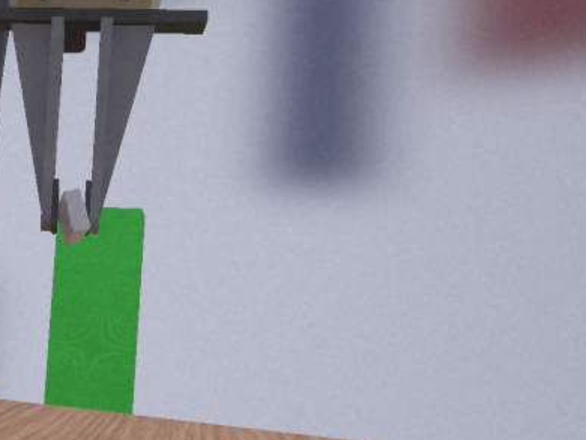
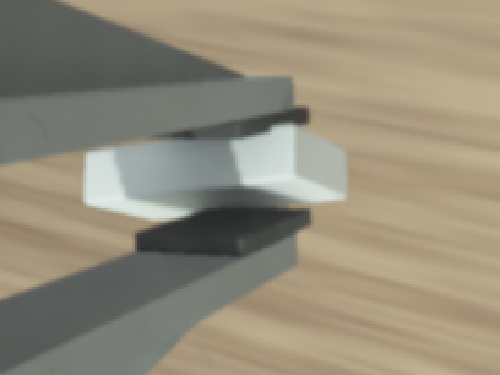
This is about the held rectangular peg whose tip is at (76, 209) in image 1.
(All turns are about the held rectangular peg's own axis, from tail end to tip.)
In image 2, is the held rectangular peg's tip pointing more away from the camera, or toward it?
away

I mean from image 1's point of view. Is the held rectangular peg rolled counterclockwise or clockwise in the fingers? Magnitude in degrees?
17° counterclockwise

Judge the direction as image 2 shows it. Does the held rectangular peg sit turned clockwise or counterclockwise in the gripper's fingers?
clockwise

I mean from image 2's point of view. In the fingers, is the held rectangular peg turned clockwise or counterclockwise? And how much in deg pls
17° clockwise

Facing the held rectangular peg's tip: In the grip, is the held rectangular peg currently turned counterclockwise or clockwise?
counterclockwise
